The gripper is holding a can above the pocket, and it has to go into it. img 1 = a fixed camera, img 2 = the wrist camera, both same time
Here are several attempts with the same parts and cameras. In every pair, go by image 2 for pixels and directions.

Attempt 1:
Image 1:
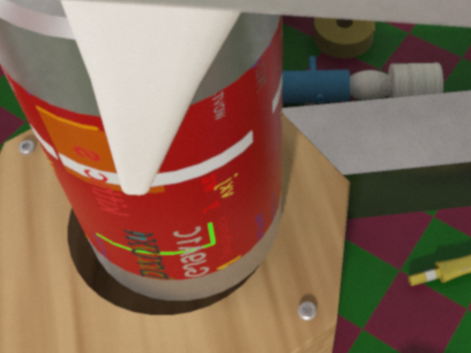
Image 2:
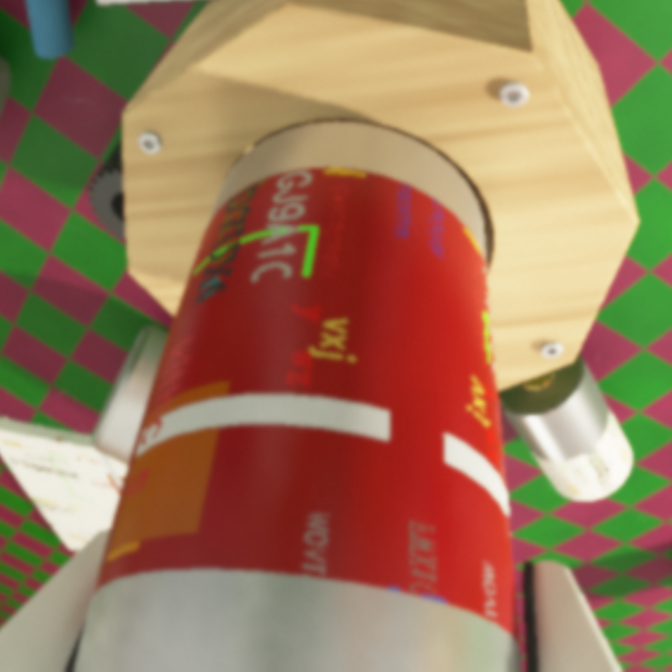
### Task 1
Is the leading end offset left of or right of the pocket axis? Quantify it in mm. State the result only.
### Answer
Left, 1.3 mm
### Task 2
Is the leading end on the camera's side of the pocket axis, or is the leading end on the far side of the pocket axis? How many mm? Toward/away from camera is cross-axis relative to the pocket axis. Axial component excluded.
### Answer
Camera's side, 4.0 mm
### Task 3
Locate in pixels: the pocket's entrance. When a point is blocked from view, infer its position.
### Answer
(353, 240)

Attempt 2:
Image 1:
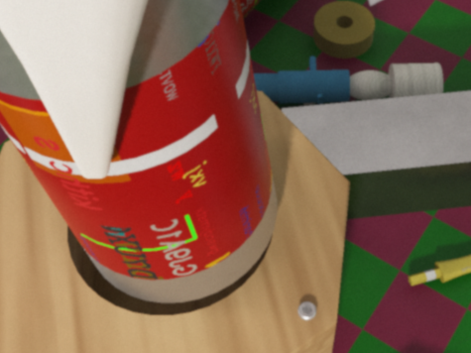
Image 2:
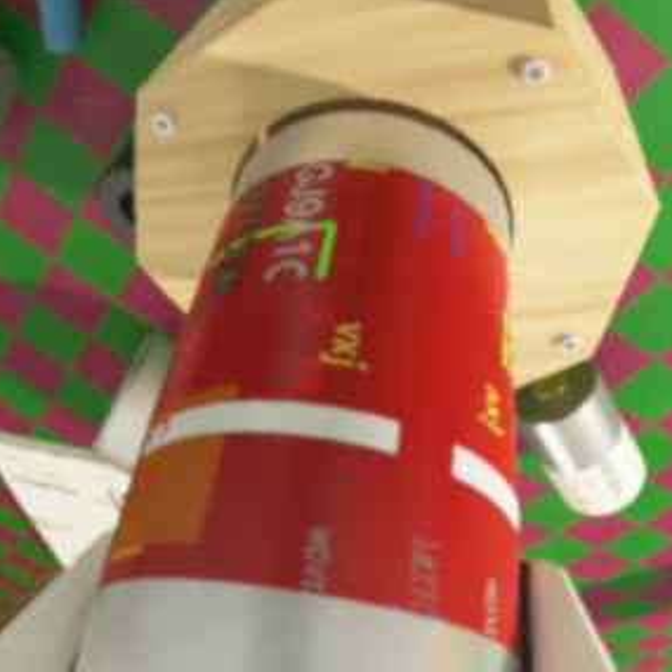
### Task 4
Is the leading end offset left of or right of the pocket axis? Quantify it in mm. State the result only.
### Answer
Right, 0.1 mm
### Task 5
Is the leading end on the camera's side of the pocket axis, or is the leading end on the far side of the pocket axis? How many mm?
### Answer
Camera's side, 3.4 mm
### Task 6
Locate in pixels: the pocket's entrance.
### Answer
(369, 226)
